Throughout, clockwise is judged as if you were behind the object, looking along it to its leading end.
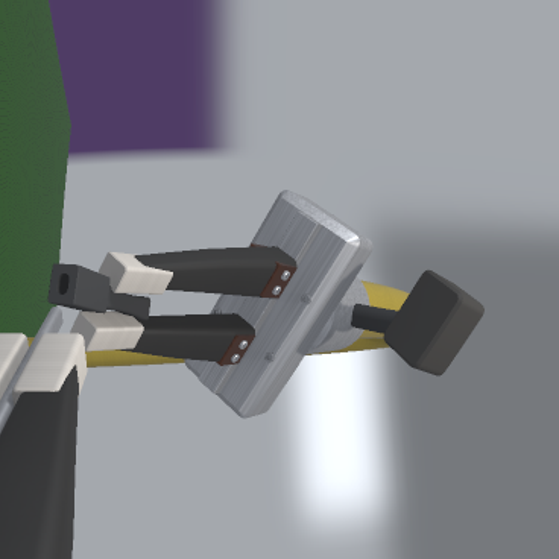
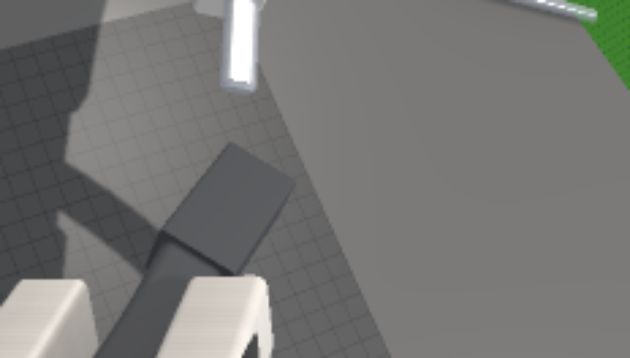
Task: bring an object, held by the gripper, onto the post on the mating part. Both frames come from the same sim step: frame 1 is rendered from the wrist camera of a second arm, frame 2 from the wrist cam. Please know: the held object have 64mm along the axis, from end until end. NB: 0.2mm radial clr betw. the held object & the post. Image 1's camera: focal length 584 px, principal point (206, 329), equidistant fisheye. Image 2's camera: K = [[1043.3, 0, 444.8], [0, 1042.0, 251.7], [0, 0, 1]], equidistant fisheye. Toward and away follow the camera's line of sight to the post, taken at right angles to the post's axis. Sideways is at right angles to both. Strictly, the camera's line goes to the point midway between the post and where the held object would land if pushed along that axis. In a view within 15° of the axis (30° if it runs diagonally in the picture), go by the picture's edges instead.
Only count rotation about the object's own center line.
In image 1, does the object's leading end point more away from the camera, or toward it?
toward
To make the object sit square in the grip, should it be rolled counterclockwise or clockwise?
counterclockwise
